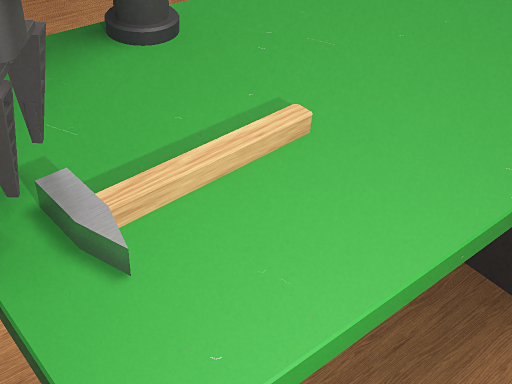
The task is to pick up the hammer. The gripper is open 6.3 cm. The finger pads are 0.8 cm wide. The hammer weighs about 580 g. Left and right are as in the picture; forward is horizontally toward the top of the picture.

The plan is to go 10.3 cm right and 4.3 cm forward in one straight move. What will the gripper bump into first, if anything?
Nothing
